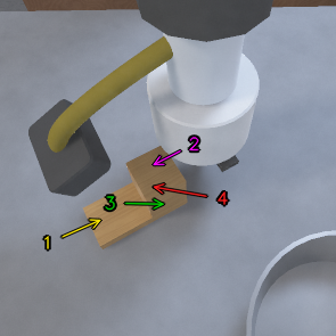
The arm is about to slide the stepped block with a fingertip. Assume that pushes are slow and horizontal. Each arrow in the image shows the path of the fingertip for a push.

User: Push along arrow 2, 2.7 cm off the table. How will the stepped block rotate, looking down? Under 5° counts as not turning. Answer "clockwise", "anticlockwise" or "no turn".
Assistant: anticlockwise
